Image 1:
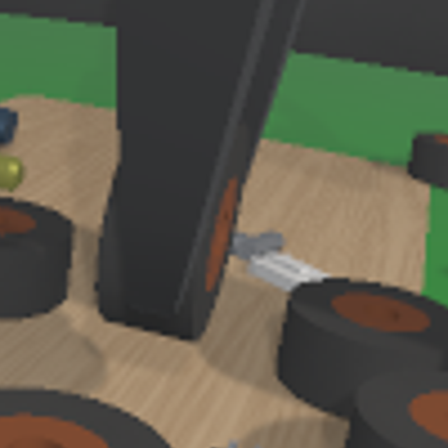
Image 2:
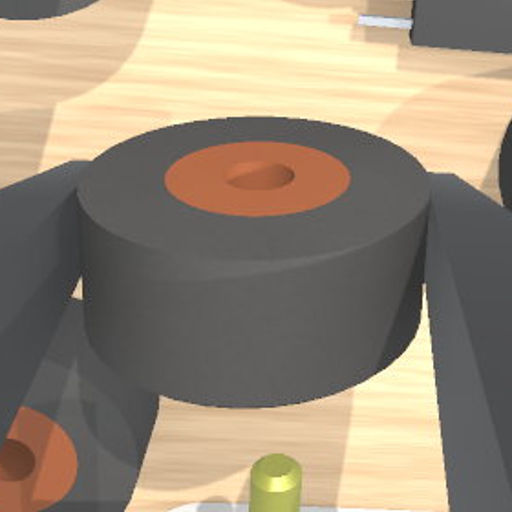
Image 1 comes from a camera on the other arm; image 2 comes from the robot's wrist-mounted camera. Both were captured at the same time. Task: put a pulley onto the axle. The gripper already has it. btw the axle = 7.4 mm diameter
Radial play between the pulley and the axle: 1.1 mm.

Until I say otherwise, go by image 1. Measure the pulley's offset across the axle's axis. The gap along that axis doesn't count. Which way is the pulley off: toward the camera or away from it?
Away from the camera, 5.1 mm.
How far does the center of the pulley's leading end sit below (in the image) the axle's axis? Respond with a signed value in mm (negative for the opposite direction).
3.0
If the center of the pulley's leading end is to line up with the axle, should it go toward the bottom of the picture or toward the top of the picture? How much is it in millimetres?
3.0 mm up
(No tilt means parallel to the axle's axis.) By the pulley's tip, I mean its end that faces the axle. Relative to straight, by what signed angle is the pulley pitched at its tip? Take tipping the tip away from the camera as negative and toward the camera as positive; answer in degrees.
+2°
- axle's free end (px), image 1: (20,175)
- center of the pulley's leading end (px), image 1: (129,213)
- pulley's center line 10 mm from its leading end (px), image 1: (176,223)
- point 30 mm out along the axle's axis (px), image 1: (158,204)
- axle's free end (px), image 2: (276,465)
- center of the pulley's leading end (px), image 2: (257,305)
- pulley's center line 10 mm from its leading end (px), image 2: (258,240)
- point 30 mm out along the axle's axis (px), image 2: (286,281)
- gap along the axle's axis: 23.4 mm
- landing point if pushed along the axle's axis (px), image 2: (251,442)
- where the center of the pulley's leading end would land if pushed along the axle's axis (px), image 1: (25,191)
